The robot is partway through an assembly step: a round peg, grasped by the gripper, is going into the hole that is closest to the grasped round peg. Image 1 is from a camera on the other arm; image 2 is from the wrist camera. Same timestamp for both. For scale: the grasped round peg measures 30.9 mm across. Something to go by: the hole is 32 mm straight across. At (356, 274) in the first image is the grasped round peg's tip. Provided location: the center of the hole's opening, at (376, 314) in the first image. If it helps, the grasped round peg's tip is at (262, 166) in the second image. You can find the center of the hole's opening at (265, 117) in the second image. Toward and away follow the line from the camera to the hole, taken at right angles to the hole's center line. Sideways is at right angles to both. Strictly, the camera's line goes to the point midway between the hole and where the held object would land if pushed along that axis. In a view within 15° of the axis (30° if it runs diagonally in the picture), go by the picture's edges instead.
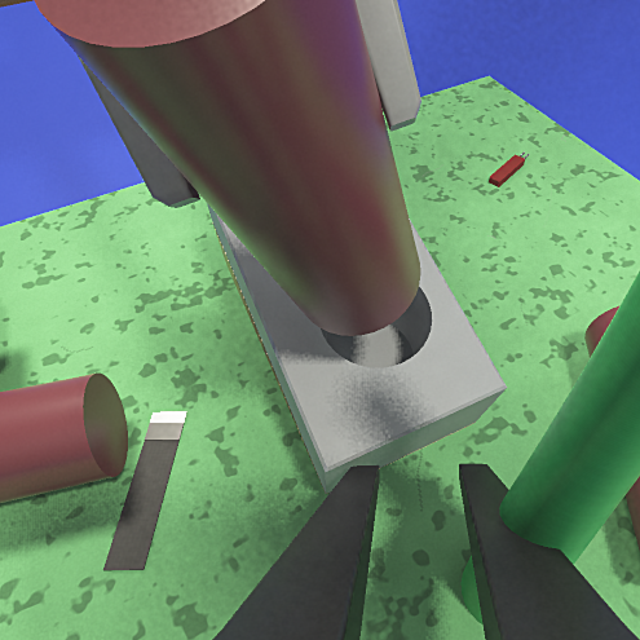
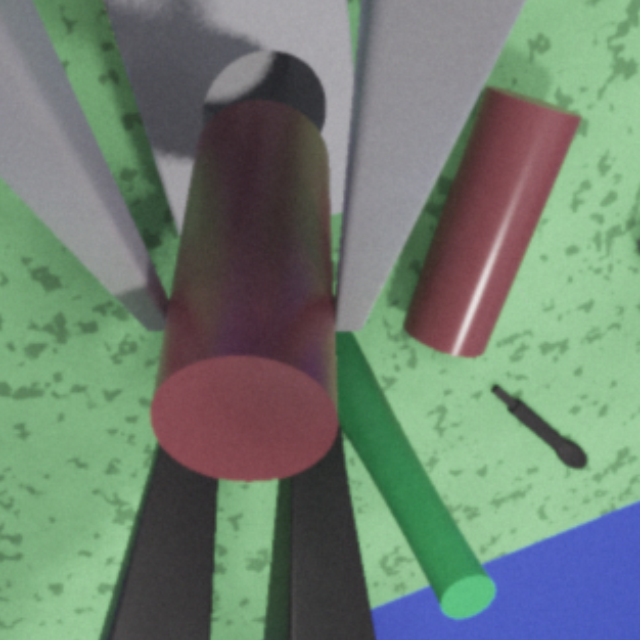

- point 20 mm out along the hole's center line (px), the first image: (382, 278)
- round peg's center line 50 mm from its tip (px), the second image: (252, 307)
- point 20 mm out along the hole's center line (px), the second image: (286, 157)
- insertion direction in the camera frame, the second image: [-0.28, -0.73, 0.62]
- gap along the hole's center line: 23 mm
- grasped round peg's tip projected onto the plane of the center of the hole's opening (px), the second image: (239, 118)
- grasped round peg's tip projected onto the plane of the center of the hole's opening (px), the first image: (352, 318)
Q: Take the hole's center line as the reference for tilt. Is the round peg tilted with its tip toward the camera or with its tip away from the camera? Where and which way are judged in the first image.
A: It's tilted 7.1° with its tip away from the camera.
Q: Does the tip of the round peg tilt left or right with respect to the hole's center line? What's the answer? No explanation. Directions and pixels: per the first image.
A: right
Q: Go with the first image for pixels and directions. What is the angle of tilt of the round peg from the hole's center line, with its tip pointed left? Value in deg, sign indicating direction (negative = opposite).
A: -14.7
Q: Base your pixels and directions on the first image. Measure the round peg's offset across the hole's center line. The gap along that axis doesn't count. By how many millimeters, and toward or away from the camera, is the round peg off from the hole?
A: 2 mm toward the camera.
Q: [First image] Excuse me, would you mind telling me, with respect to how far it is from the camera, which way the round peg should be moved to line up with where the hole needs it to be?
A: Farther from the camera
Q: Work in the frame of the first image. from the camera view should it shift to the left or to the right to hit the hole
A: to the right
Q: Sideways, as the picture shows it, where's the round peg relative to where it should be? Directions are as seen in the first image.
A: Too far left
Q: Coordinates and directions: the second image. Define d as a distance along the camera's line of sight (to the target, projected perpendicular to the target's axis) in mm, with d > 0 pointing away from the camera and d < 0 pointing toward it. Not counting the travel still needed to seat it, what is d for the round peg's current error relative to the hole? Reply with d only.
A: -3
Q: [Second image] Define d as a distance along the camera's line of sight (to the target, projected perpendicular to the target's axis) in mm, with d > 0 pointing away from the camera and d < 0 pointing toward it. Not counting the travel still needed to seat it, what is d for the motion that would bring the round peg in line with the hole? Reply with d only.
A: 3
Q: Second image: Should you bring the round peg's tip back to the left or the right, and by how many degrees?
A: The left, 15.2°
